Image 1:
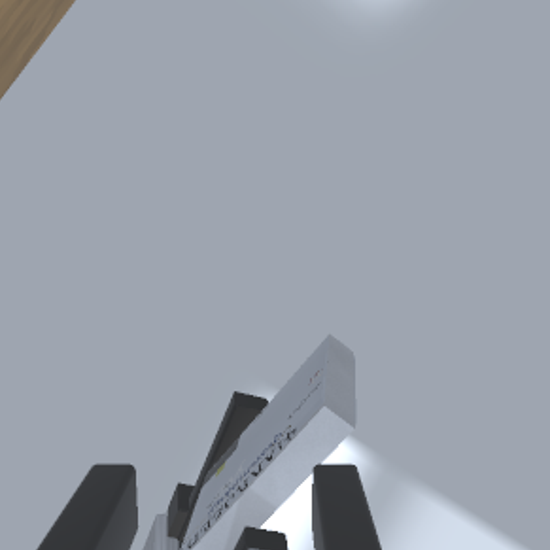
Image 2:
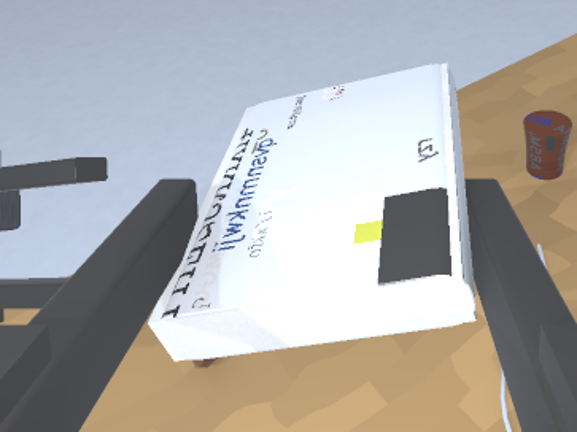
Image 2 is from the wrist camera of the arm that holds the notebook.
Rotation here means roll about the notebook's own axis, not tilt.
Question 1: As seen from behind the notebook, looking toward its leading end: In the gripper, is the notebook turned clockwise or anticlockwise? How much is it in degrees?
16.8 degrees anticlockwise
